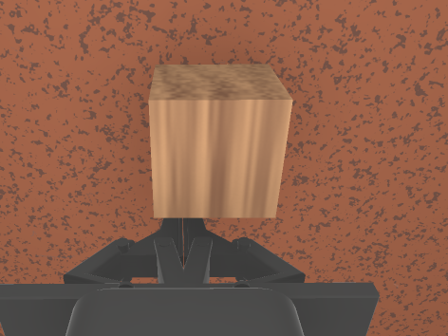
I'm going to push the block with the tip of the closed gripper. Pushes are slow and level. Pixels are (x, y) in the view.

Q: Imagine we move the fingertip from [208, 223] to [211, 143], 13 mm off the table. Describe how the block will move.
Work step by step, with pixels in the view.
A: In the view, it goes mostly up.
The center of mass is at [213, 138]. Projected to the push's height, it's at [212, 131].
The push's line passes through the center of mass.
Pushing up, through the center of mass, slides it with almost no turn.
Answer: It slides along with almost no turn.
